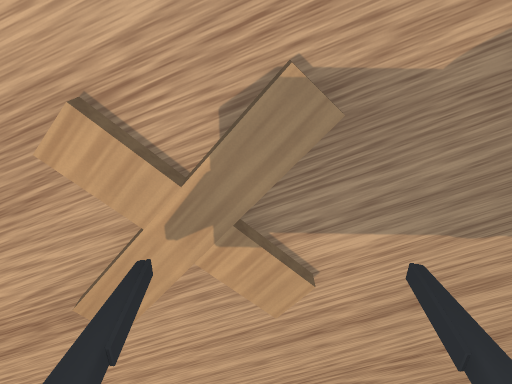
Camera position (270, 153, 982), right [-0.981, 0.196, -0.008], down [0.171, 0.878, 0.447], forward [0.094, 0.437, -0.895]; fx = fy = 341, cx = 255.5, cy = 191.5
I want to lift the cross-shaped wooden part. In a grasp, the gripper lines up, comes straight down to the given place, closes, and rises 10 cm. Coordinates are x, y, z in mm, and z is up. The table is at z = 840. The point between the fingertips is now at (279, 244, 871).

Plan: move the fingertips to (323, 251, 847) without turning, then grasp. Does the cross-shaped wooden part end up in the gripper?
Yes
